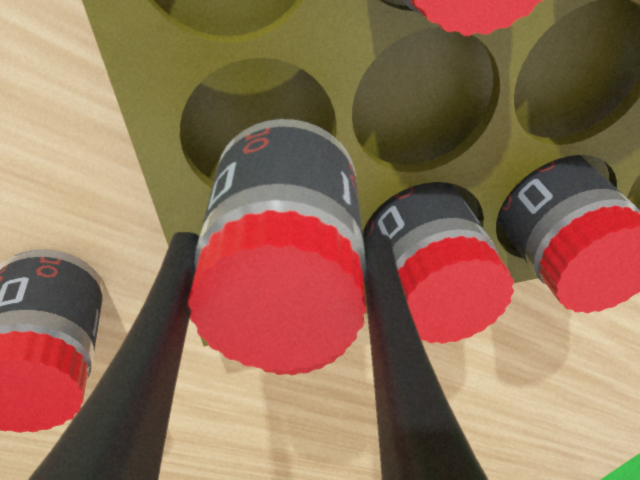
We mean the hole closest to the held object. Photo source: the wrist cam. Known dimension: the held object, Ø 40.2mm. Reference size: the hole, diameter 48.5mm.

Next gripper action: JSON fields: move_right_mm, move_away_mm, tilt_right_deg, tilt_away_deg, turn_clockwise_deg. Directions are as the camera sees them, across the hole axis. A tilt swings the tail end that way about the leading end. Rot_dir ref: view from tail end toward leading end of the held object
{"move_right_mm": -4.6, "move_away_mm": -6.2, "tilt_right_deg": 10, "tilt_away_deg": 2, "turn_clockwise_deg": 0}
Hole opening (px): [260, 135]
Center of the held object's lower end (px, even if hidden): [286, 179]
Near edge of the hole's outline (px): [240, 60]
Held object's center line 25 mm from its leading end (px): [283, 231]
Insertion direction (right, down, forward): [-0.18, -0.63, 0.76]
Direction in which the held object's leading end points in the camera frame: [0.00, -0.63, 0.78]
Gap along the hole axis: 18 mm
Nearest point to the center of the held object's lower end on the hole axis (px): [266, 165]
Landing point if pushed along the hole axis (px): [278, 149]
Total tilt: 10.1°
